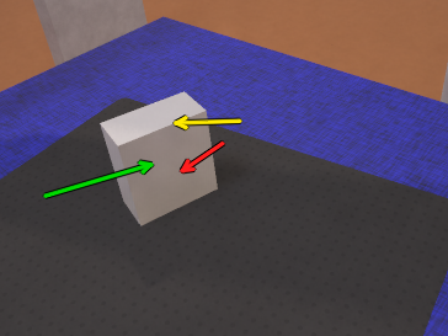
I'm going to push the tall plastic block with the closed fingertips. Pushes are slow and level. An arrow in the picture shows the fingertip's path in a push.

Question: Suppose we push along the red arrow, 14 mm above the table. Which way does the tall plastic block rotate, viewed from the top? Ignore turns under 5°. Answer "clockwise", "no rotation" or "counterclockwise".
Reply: no rotation
